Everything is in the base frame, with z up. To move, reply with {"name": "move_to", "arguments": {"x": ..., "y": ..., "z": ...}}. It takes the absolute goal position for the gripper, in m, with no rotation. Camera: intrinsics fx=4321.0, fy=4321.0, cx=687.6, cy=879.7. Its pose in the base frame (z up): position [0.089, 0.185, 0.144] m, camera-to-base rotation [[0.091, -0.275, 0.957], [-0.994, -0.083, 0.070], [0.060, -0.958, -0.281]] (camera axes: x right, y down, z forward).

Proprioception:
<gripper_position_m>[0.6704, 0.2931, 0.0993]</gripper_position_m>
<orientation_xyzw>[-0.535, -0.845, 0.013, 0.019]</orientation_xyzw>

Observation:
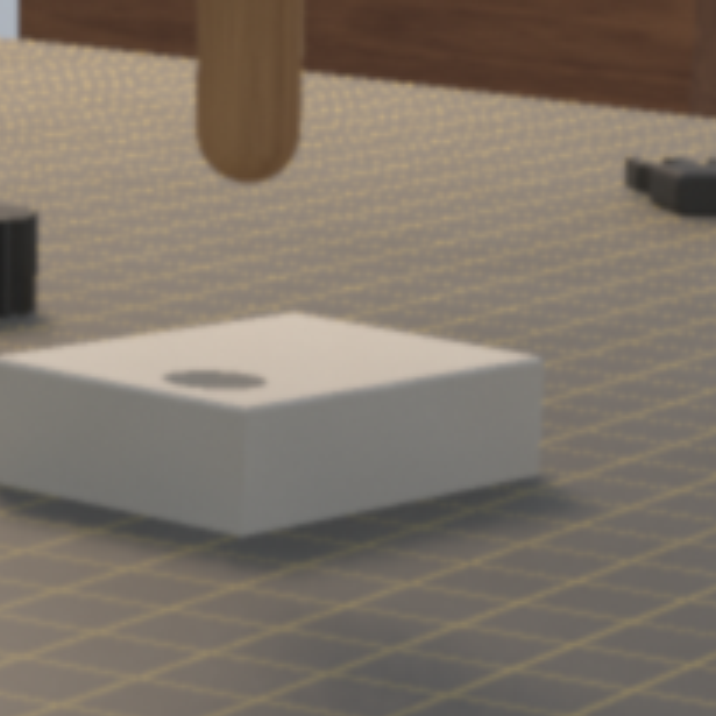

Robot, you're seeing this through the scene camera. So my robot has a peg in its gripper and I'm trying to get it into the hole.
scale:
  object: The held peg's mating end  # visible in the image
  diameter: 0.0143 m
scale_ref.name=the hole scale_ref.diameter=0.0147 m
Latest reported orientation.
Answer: [-0.535, -0.845, 0.013, 0.019]
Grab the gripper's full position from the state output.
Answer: [0.6704, 0.2931, 0.0993]
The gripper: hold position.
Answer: {"name": "move_to", "arguments": {"x": 0.6704, "y": 0.2931, "z": 0.0993}}
